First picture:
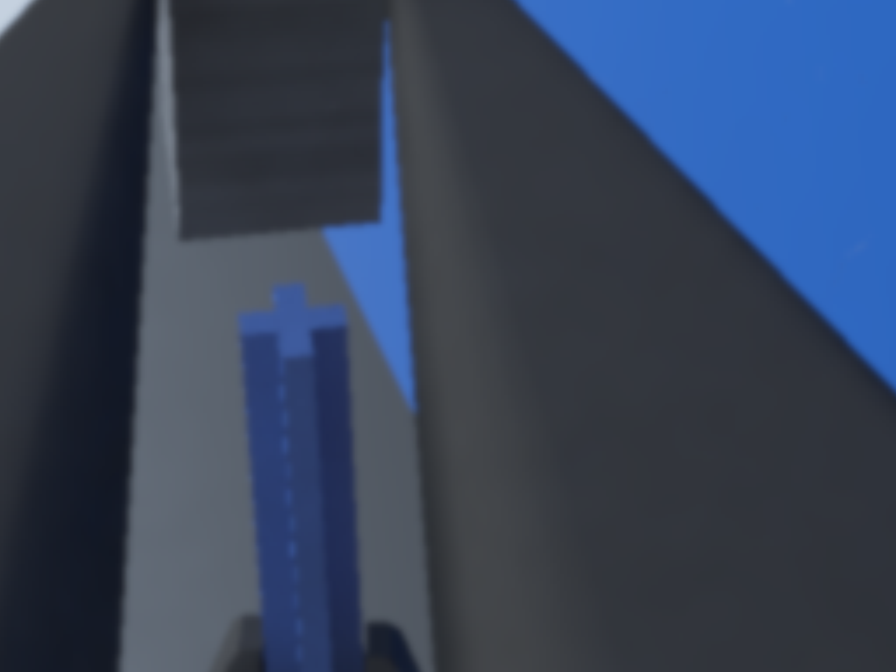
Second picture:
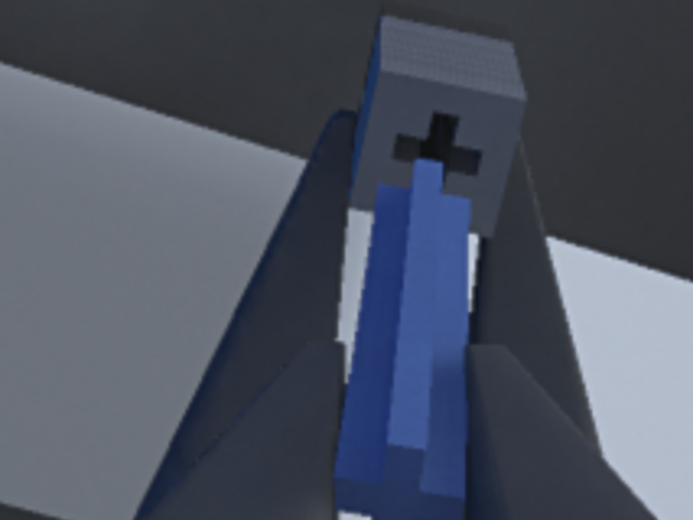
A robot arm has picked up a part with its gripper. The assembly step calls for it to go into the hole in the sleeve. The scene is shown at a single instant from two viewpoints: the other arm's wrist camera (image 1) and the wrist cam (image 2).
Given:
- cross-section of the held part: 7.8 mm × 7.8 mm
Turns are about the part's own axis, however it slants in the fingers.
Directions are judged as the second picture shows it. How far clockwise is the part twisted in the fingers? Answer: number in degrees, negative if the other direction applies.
+8.6

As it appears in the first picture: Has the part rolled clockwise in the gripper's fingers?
No

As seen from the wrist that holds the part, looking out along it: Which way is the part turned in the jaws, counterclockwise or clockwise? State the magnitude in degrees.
8.6 degrees clockwise

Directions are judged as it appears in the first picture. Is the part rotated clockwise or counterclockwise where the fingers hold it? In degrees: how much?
8.6 degrees counterclockwise
